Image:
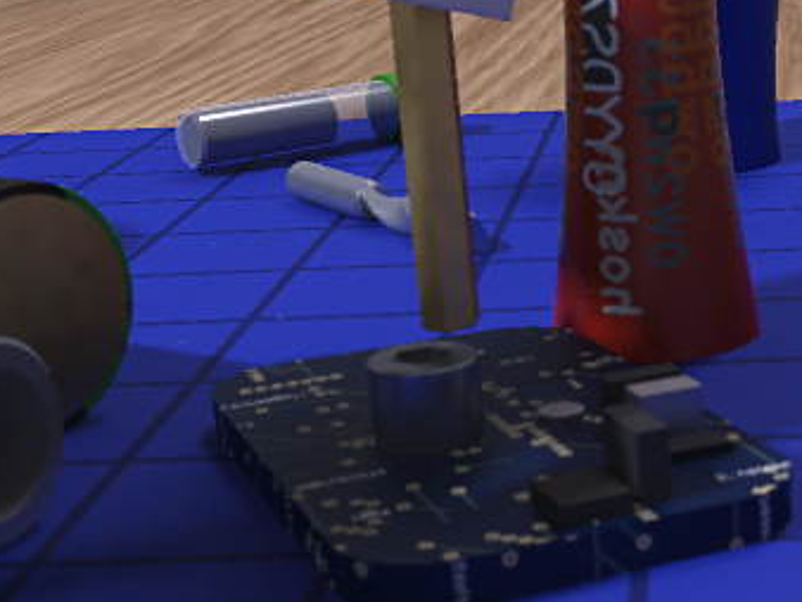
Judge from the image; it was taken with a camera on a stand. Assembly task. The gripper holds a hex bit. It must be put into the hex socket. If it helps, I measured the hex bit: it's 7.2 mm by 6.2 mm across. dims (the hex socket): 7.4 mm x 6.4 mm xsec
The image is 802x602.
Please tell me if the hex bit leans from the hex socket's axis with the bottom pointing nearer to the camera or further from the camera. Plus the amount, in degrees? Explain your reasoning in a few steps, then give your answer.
If it were straight, the hex bit would be seen about 75° from end-on
It's seen about 78° from end-on
Its back end leans 78 - 75 = 3° further from the camera, so its bottom points nearer to the camera
So: Nearer, 3 degrees

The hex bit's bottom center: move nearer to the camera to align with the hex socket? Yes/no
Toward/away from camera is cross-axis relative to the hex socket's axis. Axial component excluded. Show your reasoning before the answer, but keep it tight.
Bottom at (451, 326), hex socket at (422, 355)
Gap along the axis ≈ 2.0 mm
Pushed straight in, it lands at (453, 343)
Its miss has a component of 9.3 px further from the camera
Scale that way ≈ 2.38 px/mm
Offset = 9.3 / 2.38 = 3.9 mm
So: Yes

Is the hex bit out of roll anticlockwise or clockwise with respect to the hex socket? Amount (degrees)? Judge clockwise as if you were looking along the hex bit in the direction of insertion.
Anticlockwise, 3 degrees

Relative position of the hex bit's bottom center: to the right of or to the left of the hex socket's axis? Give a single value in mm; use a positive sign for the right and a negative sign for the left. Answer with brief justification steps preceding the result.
Bottom at (451, 326), hex socket at (422, 355)
Gap along the axis ≈ 2.0 mm
Pushed straight in, it lands at (453, 343)
Its miss has a component of 31.3 px to the right
Scale that way ≈ 8.83 px/mm
Offset = 31.3 / 8.83 = 3.5 mm
So: +3.5

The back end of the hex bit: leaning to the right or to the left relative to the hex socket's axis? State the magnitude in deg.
Left, 1 degree

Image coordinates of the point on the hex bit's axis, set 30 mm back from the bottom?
(425, 65)

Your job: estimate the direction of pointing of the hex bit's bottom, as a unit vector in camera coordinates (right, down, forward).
[0.07, 0.98, 0.20]

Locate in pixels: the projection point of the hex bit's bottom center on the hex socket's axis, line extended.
(421, 338)
